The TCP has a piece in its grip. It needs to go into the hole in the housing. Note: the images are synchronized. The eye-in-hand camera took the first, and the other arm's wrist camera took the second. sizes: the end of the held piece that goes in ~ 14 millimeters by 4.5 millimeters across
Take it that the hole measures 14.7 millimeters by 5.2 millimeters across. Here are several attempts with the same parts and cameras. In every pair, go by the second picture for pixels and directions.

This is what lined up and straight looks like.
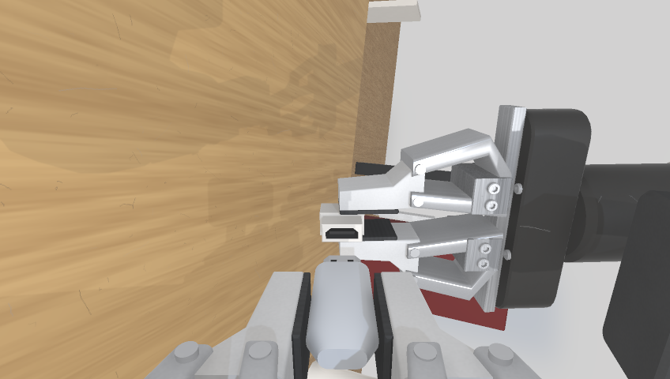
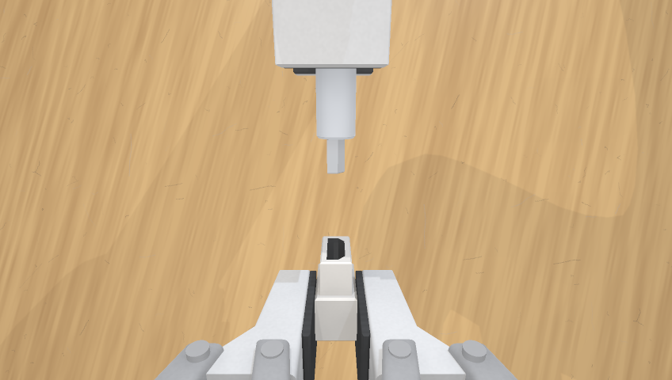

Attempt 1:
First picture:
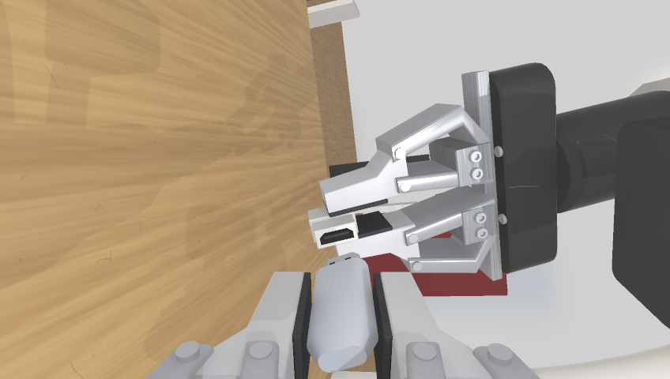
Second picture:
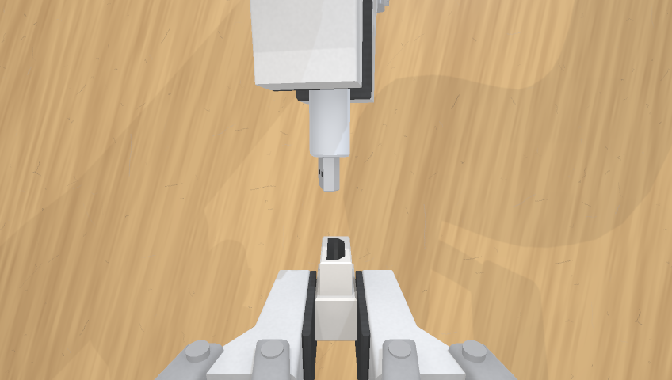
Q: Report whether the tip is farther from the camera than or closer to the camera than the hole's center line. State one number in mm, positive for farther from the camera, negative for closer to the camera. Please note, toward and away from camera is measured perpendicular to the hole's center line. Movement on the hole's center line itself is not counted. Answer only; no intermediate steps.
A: 0.3

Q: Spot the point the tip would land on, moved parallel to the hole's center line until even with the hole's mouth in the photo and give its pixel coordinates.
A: (329, 247)
